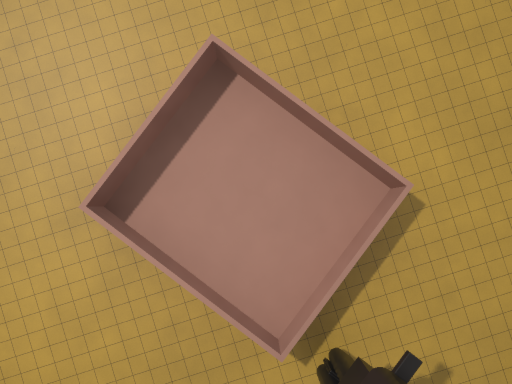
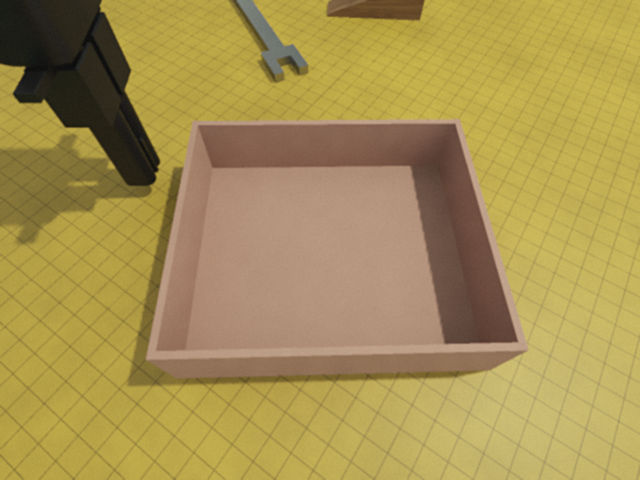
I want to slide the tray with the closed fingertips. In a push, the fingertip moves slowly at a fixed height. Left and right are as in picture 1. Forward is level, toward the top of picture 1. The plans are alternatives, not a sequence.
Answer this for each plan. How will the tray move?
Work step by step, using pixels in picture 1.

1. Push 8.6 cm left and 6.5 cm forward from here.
Center of mass: [247, 197]
Path: [335, 367] to [227, 285]
Looking along the push, its line passes 6.6 cm left of the center of mass.
Pushing on the left turns it clockwise.
Answer: It slides, and turns clockwise by about 20° (seen from above).

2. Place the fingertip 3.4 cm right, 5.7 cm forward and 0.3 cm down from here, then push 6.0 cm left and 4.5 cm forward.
Center of mass: [247, 197]
Path: [376, 295] to [302, 239]
The line of the push goes through the center of mass.
That leaves almost no lever to turn it.
Answer: It slides along with almost no turn.

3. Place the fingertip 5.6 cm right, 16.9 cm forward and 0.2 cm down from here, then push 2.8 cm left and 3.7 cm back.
Center of mass: [247, 197]
Path: [402, 156] to [369, 201]
Looking along the push, its line passes 8.1 cm left of the center of mass.
Pushing on the left turns it clockwise.
Answer: It slides, and turns clockwise by about 10° (seen from above).

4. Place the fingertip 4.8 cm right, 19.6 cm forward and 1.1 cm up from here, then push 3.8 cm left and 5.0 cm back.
Center of mass: [247, 197]
Path: [397, 120] to [349, 183]
Looking along the push, its line passes 5.8 cm left of the center of mass.
Pushing on the left turns it clockwise.
Answer: It slides, and turns clockwise by about 10° (seen from above).

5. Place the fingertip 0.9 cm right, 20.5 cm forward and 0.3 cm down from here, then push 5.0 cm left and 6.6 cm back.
Center of mass: [247, 197]
Path: [344, 112] to [283, 193]
Looking along the push, its line passes 2.2 cm left of the center of mass.
Pushing on the left turns it clockwise.
Answer: It slides, and turns clockwise by about 10° (seen from above).

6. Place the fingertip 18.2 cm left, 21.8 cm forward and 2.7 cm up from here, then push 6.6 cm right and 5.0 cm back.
Center of mass: [247, 197]
Path: [100, 87] to [186, 153]
Looking along the push, its line passes 0.1 cm right of the center of mass.
That leaves almost no lever to turn it.
Answer: It slides along with almost no turn.

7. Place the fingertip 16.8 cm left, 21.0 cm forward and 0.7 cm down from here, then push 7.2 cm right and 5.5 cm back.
Center of mass: [247, 197]
Path: [128, 107] to [216, 173]
The line of the push goes through the center of mass.
That leaves almost no lever to turn it.
Answer: It slides along with almost no turn.

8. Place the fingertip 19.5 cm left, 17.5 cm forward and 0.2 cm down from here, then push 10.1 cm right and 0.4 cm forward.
Center of mass: [247, 197]
Path: [93, 149] to [217, 144]
Looking along the push, its line passes 4.4 cm left of the center of mass.
Pushing on the left turns it clockwise.
Answer: It slides, and turns clockwise by about 15° (seen from above).
